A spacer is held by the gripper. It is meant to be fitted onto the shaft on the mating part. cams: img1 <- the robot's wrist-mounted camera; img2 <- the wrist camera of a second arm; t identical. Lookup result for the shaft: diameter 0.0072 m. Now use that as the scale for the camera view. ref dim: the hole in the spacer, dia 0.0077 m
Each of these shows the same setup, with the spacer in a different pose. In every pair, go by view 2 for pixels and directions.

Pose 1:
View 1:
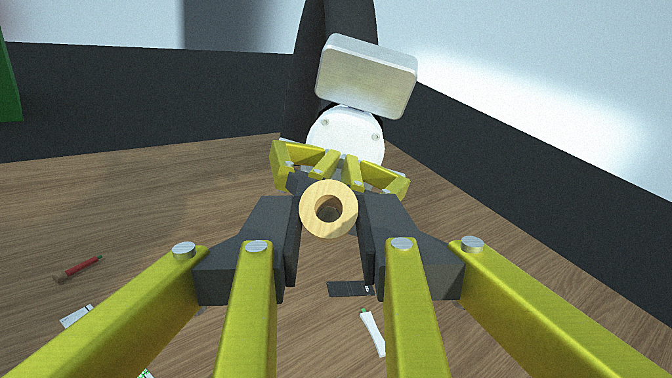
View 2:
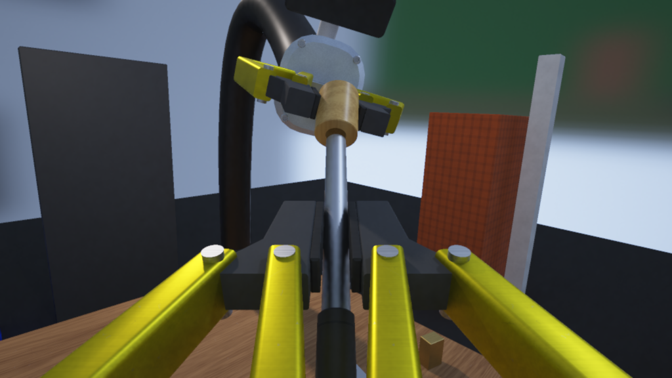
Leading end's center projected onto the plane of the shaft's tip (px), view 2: (335, 142)

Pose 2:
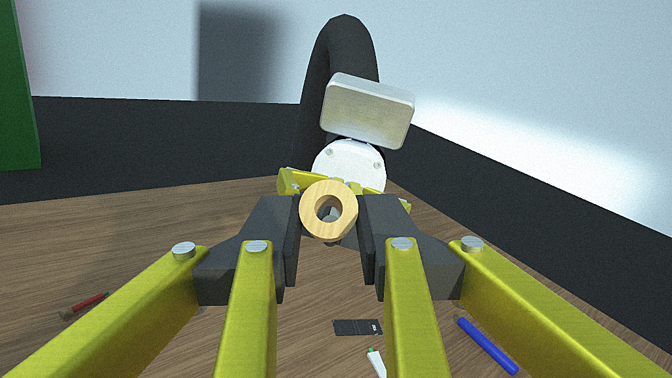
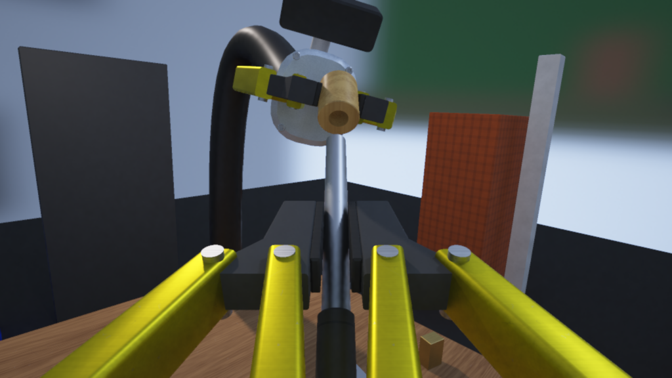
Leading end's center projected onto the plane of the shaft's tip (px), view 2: (338, 139)

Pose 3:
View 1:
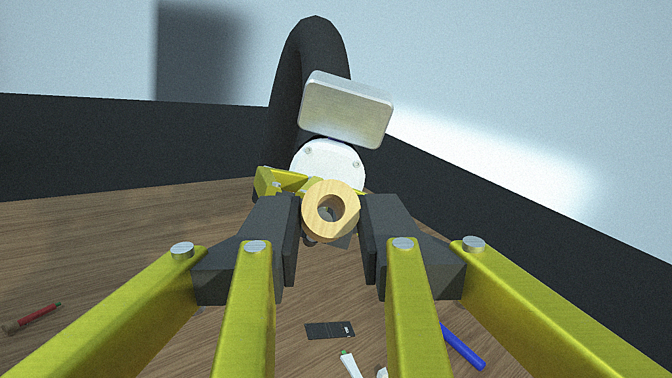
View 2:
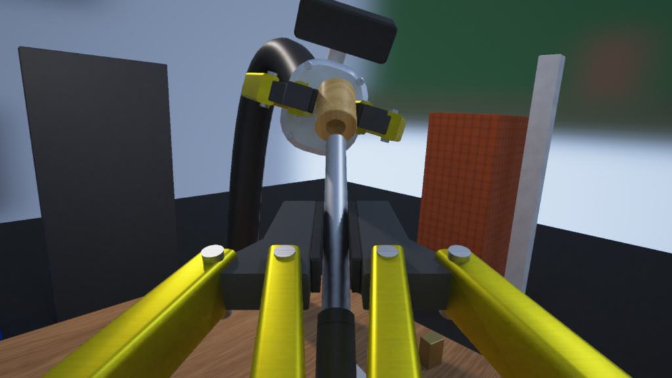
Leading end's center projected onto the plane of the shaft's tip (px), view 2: (335, 141)

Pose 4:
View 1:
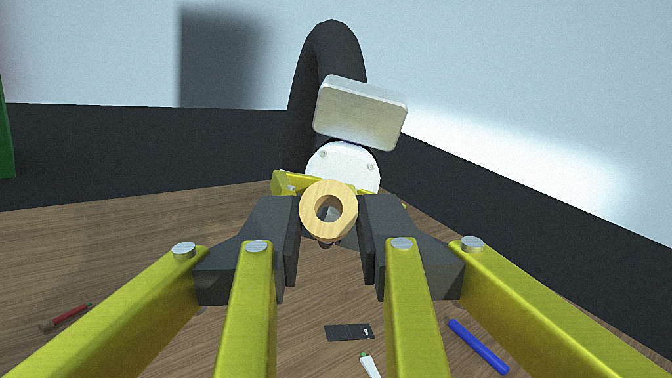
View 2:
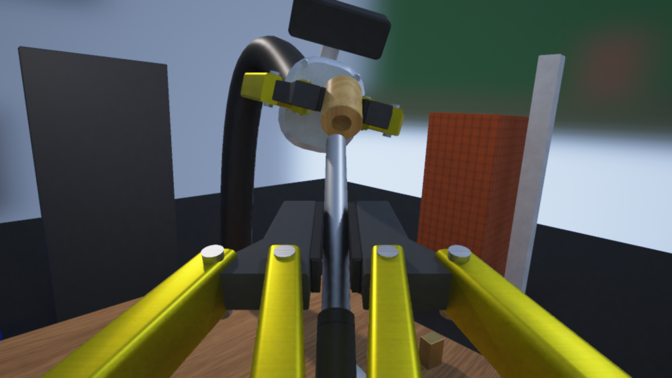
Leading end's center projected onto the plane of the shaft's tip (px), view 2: (341, 141)

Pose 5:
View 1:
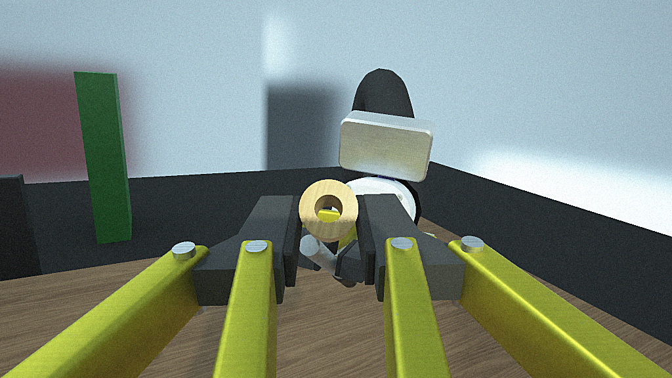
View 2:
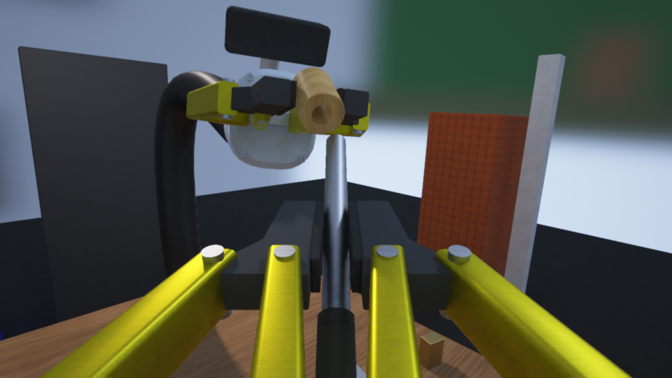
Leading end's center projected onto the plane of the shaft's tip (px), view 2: (322, 119)

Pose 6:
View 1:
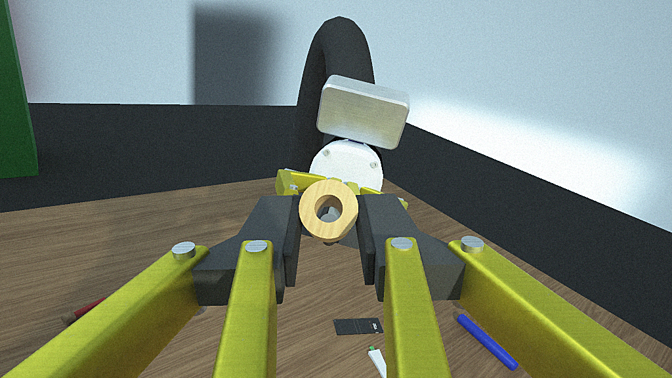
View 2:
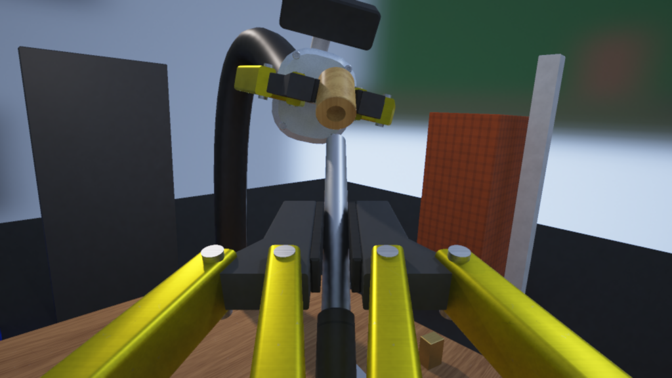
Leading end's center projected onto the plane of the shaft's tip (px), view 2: (336, 141)
